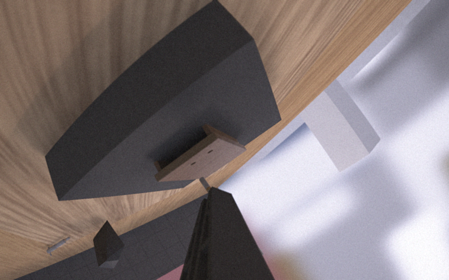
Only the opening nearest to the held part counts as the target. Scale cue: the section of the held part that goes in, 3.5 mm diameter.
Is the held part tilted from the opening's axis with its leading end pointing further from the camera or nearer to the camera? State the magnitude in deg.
Unclear from this view: somewhere between 7 deg further and 51 deg further. I'd look again from closer, or from another side.

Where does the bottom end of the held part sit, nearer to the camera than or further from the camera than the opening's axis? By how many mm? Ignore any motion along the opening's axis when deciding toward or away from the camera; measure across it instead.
Hard to tell from this view: somewhere between 1.0 mm nearer and 10.0 mm further. A closer look or another angle would help.

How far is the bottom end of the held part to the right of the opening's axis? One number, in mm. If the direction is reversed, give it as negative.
-0.4
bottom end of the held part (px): x=201, y=178
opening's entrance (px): x=193, y=163
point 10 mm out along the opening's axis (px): x=201, y=176
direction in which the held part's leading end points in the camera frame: [-0.54, -0.63, 0.55]

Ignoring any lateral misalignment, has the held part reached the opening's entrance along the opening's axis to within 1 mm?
no
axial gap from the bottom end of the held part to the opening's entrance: 10.7 mm
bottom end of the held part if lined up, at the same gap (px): x=201, y=177
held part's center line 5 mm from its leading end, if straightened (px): x=205, y=185
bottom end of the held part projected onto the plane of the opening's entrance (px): x=193, y=164
